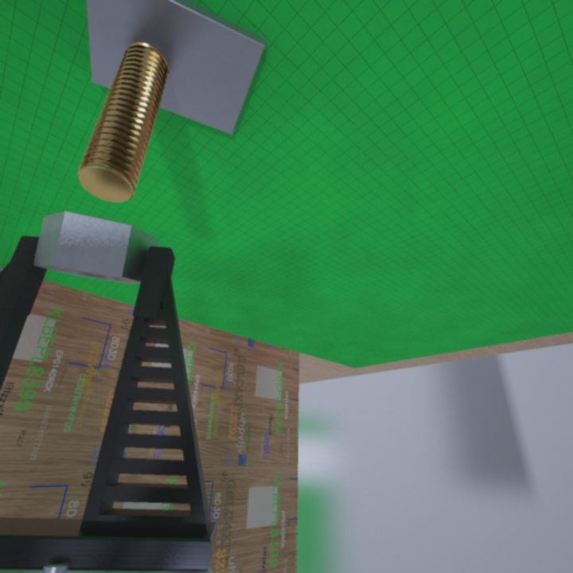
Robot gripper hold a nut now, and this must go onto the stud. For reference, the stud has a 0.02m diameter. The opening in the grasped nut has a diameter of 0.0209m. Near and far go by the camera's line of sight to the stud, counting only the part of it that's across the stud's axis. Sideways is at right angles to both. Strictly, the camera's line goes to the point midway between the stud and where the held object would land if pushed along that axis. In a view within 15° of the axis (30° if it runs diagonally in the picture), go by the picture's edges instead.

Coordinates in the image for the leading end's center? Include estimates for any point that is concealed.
(105, 228)
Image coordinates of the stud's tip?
(106, 186)
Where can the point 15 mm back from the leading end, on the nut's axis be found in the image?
(96, 270)
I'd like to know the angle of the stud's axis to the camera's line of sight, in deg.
54°
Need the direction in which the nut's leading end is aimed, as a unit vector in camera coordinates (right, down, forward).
[0.13, -0.98, 0.11]
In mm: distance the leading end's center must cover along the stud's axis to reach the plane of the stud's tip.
17.6 mm
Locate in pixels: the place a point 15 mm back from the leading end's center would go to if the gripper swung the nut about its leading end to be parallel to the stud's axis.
(93, 265)
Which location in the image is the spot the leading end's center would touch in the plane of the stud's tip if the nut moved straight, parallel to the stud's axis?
(117, 190)
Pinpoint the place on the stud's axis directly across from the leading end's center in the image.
(92, 224)
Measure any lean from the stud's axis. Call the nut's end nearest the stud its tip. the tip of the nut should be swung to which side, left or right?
right
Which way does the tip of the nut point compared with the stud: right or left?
Left
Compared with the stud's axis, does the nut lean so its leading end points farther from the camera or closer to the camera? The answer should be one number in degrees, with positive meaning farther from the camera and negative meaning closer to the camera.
-19
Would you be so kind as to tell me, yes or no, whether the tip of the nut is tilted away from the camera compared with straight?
No
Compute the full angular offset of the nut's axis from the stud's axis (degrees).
20°
